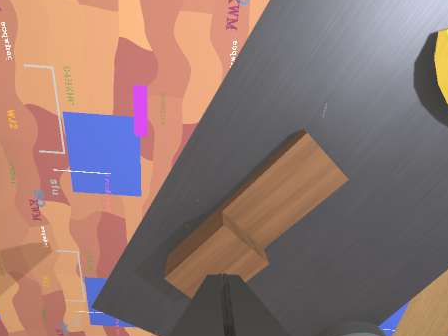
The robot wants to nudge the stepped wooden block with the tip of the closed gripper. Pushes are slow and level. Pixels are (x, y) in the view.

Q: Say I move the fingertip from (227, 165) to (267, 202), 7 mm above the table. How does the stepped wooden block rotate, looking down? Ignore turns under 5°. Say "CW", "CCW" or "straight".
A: CW
